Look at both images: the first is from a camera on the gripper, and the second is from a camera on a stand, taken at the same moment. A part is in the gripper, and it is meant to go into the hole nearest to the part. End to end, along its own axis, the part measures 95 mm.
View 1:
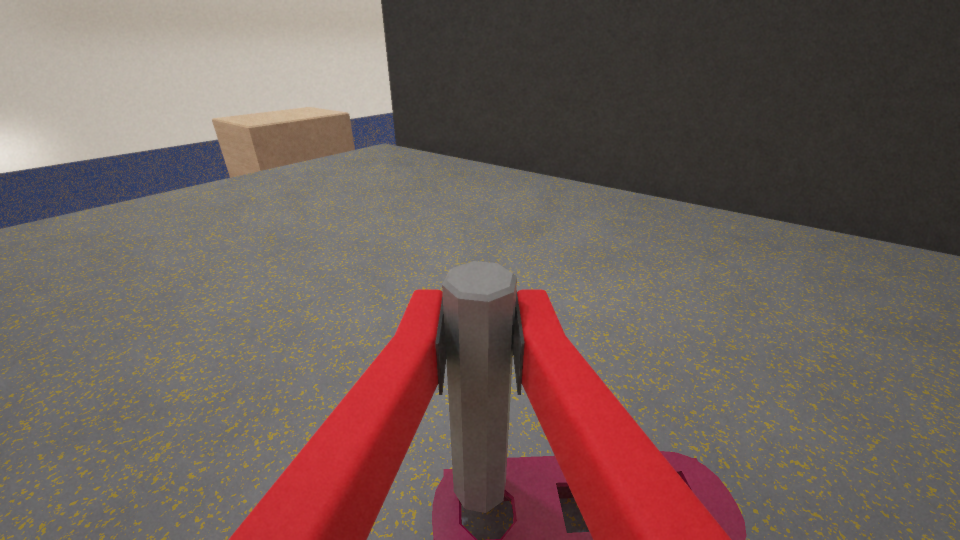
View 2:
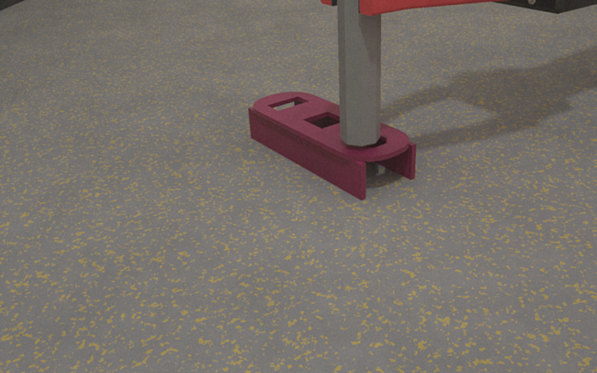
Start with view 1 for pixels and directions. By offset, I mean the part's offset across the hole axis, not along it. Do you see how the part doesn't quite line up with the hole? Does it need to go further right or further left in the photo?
It needs to go further right.

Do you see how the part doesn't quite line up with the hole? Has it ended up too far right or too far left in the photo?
It's ended up too far left.

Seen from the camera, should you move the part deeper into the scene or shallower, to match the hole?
Shallower
